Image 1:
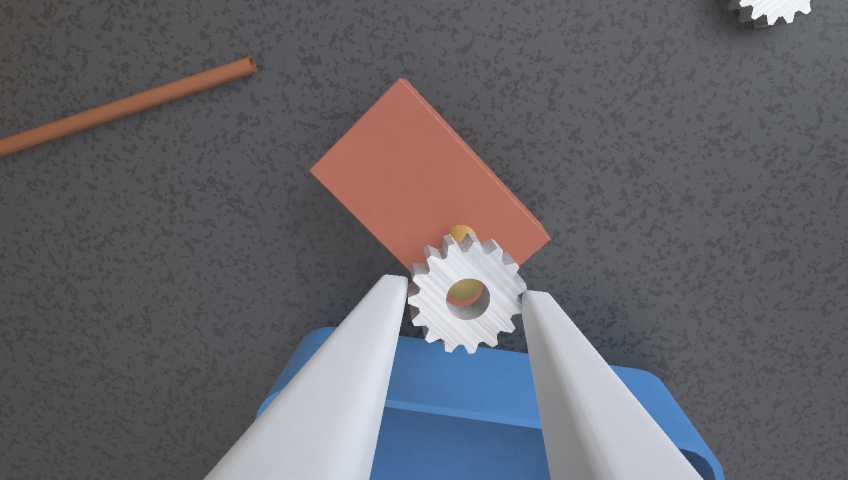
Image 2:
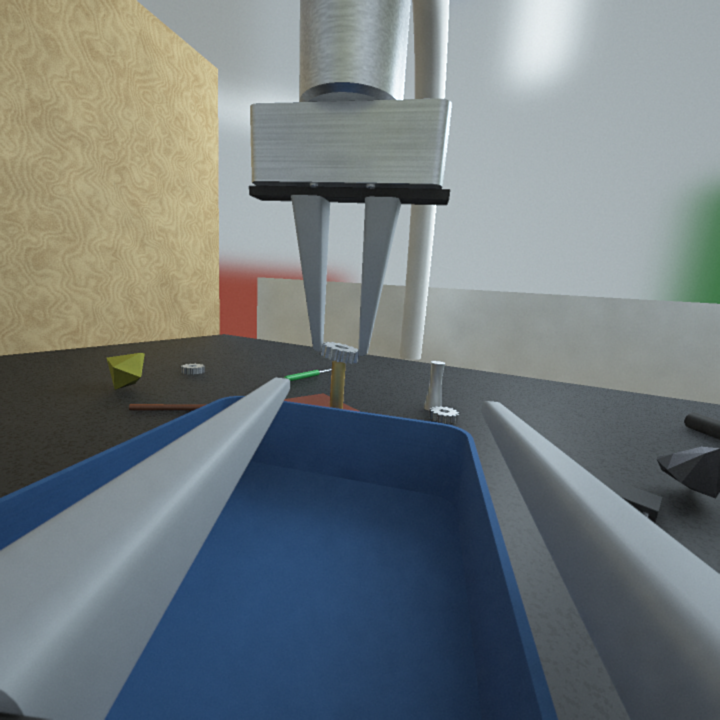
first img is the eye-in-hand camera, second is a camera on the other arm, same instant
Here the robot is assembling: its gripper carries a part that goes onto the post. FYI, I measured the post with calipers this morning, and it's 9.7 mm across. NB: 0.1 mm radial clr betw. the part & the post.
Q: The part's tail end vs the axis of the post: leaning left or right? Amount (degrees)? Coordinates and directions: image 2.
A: right, 9 degrees
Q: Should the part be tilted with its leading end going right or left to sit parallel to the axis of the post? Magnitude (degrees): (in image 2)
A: right, 9 degrees
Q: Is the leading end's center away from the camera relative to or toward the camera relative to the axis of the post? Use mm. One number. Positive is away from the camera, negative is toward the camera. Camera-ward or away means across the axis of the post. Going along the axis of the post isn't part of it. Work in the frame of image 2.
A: -0.1
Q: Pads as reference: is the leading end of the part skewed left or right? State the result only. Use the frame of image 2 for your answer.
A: left
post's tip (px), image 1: [462, 282]
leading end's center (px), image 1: [462, 286]
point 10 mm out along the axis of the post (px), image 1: [462, 297]
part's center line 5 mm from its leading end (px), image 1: [465, 294]
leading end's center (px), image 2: [339, 357]
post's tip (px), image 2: [338, 361]
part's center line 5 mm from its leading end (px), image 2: [340, 351]
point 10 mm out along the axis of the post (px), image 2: [339, 347]
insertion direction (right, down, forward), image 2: [-0.07, 0.98, 0.19]
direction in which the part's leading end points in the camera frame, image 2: [-0.23, 0.95, 0.21]
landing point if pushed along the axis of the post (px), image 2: [338, 361]
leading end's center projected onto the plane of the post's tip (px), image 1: [462, 282]
